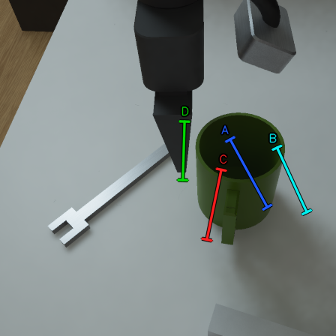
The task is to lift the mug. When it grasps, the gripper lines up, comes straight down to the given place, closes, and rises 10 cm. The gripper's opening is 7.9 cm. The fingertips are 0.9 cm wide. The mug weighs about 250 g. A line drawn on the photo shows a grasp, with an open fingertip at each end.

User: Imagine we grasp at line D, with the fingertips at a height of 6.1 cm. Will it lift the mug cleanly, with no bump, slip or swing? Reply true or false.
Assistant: false
